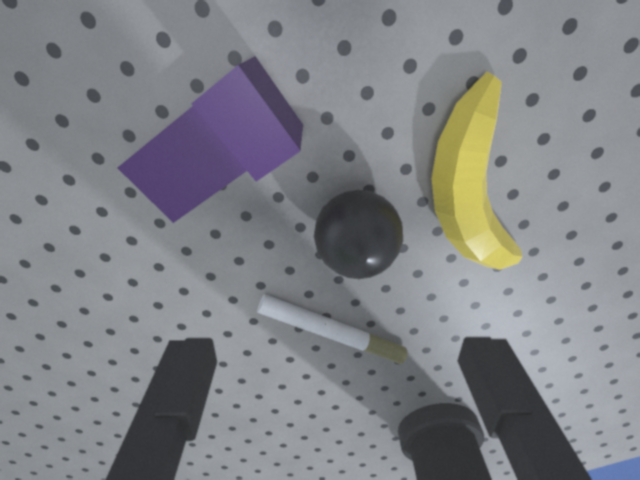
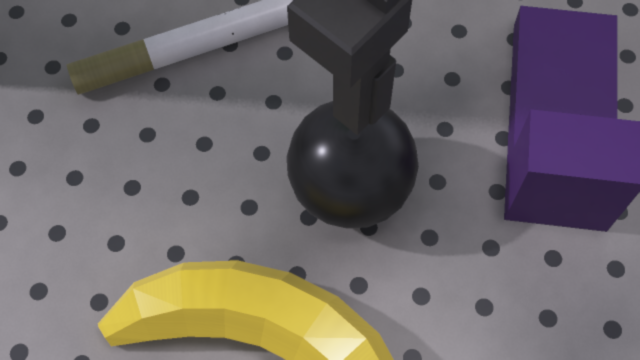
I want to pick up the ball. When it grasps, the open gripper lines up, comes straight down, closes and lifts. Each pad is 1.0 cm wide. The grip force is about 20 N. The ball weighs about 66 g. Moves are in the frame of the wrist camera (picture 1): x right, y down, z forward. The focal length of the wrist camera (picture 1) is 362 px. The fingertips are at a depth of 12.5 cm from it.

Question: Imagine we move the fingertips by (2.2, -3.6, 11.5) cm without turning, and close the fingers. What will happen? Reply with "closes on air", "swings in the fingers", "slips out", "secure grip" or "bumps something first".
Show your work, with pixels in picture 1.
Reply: Open fingertips: (298, 243) and (425, 243)
Their height above the table: 3.5 cm
Way in: clear.
The fingers overlap it by 2.4 cm from their tips.
Width at the pads: 5.7 cm
Once gripped, the pads press on it about 10° from head-on.
Weight: about 66 g
Center of mass: (358, 234), 0.3 cm horizontally from the middle of where it's gripped
The pads can hold that.
Answer: secure grip
